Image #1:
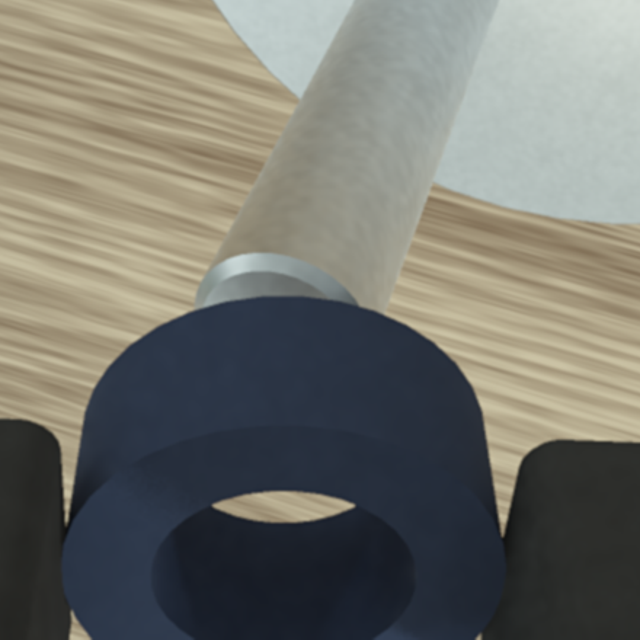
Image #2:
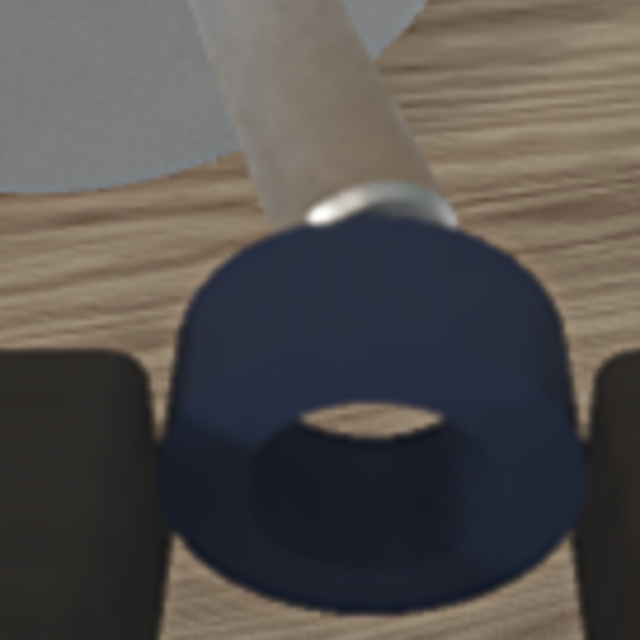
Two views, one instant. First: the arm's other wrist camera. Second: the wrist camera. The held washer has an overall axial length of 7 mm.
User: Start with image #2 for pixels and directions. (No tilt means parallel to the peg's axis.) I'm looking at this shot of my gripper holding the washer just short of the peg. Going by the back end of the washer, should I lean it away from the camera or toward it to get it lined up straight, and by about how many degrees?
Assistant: Away from the camera, 5°

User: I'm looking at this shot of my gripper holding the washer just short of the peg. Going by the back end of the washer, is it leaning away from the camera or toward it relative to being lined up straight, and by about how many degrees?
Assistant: Toward the camera, 5°

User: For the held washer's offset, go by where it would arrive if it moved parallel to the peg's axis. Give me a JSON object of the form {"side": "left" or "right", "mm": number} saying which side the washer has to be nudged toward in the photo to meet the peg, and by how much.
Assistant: {"side": "right", "mm": 1.9}

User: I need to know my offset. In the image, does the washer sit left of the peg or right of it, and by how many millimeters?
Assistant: Left of it, 1.9 mm

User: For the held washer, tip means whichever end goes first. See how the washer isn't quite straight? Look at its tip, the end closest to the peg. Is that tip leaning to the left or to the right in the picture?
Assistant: Right

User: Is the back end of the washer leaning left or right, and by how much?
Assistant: Left, 16°

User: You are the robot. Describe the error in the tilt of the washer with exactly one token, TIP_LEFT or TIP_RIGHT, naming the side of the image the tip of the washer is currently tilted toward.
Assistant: TIP_RIGHT

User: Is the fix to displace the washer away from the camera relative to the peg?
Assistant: Yes

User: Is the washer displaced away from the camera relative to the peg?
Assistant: No
